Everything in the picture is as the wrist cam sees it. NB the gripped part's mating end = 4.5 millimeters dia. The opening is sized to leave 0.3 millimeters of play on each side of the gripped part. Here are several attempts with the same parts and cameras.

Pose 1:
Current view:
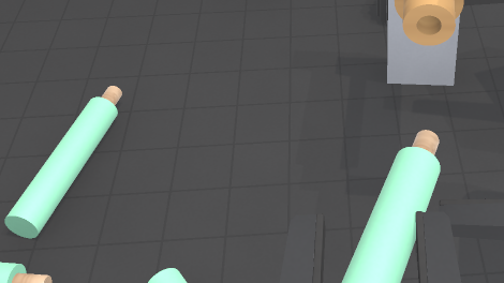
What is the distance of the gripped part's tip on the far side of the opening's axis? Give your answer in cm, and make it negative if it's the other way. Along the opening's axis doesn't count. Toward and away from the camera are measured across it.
0.97
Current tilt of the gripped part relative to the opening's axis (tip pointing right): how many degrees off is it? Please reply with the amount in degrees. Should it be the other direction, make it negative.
15
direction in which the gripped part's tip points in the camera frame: [0.32, -0.56, 0.77]
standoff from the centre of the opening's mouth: 2.26 cm

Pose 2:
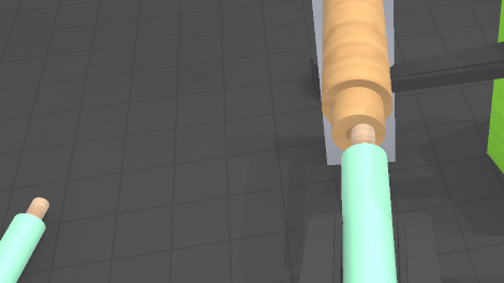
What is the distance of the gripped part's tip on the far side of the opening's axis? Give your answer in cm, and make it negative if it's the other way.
-0.47
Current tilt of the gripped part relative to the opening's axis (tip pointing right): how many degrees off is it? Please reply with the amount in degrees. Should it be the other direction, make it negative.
0
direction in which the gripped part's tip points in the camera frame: [-0.04, -0.62, 0.79]
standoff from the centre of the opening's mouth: 0.40 cm

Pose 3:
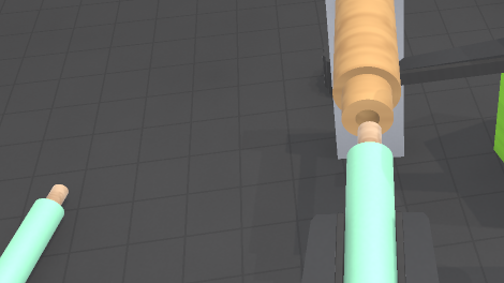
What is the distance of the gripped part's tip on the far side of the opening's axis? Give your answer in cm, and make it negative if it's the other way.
-0.70
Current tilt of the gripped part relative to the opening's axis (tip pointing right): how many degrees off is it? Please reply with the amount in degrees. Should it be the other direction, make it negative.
1
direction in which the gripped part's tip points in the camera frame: [-0.01, -0.64, 0.77]
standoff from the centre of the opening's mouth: 1.03 cm

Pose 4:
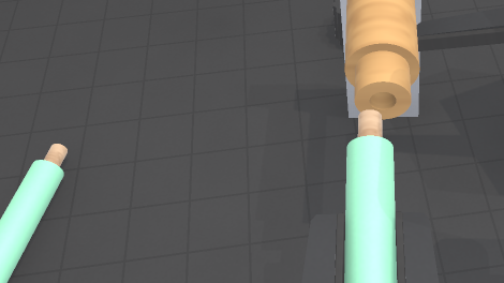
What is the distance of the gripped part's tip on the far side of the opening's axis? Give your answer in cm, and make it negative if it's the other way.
0.04
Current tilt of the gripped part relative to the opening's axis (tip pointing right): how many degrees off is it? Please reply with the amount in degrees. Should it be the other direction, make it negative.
0
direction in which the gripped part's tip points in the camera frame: [0.00, -0.76, 0.65]
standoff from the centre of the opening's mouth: 0.34 cm
